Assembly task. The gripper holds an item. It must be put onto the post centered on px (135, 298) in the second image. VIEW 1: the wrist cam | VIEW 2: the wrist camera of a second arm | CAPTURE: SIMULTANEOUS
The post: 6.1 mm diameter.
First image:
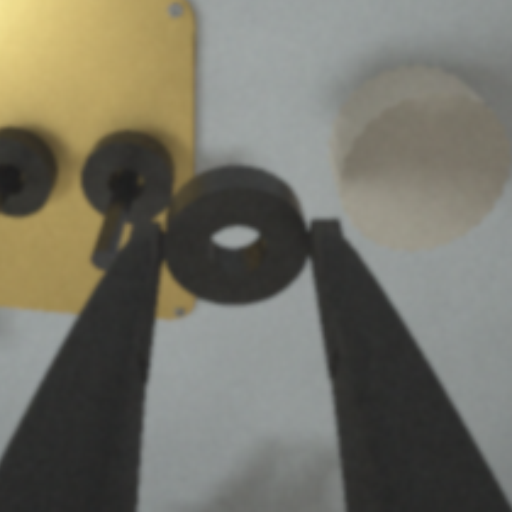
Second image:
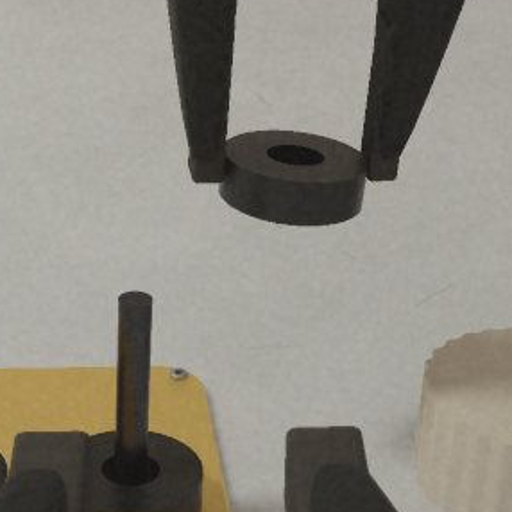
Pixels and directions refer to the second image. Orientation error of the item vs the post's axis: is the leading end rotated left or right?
left
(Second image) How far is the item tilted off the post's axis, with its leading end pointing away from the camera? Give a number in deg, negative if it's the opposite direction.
0
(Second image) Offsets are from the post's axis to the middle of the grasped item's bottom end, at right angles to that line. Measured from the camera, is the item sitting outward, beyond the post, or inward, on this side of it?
Outward
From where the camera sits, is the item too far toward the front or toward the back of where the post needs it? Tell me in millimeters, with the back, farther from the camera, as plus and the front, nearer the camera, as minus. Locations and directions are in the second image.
+23.3 mm
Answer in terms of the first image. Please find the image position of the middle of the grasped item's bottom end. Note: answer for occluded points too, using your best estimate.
[234, 225]
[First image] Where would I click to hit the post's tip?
[102, 261]
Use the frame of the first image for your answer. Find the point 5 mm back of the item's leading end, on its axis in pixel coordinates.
[236, 239]
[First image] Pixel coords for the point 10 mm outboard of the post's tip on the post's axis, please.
[94, 288]
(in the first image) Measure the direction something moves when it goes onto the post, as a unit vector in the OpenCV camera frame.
[-0.02, -0.40, 0.91]
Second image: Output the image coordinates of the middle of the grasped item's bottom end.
[290, 197]
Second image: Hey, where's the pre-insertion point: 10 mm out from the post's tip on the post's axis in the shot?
[137, 247]
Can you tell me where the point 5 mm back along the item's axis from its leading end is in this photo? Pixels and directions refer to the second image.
[293, 173]
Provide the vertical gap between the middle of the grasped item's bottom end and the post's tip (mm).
11.3 mm
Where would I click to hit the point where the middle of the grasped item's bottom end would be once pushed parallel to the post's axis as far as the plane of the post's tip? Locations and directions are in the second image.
[286, 252]
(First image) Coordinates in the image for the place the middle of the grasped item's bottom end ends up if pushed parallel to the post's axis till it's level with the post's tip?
[234, 195]
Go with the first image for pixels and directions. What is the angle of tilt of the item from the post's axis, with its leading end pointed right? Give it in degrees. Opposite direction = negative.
-3
